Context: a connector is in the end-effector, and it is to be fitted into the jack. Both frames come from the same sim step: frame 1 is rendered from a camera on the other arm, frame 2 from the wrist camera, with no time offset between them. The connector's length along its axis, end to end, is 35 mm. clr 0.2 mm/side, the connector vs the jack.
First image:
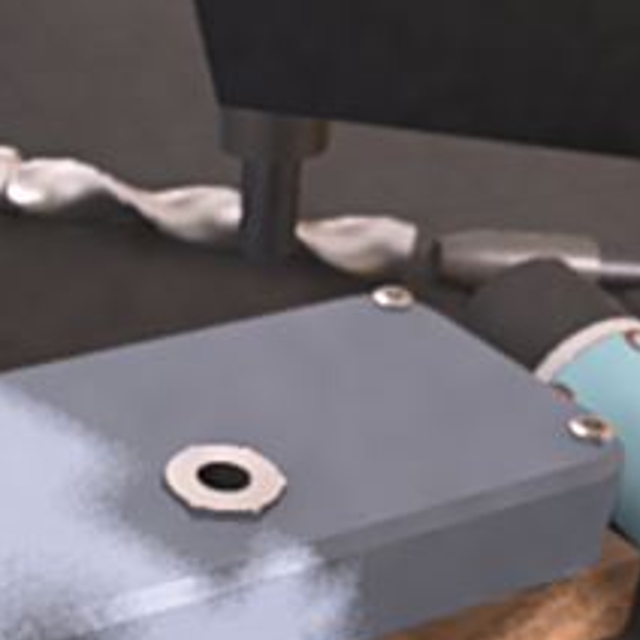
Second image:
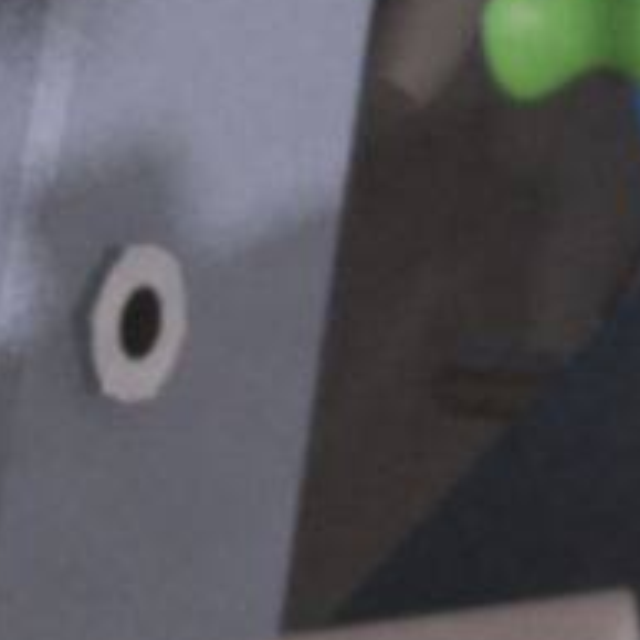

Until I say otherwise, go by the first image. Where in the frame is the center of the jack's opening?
(223, 477)

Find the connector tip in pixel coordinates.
(266, 253)

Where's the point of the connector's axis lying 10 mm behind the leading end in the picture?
(271, 154)

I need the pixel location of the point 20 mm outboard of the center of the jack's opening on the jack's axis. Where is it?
(241, 307)

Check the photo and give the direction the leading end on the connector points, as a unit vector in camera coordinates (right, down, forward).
[0.05, 0.89, 0.46]

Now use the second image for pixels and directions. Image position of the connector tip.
(442, 380)

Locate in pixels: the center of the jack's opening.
(140, 322)

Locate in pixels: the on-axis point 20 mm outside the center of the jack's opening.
(378, 348)

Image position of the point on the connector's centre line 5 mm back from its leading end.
(507, 385)

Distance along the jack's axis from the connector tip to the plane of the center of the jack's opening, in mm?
26 mm

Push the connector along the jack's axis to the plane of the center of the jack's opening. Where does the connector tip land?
(132, 345)

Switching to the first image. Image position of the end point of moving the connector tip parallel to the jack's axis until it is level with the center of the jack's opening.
(241, 476)
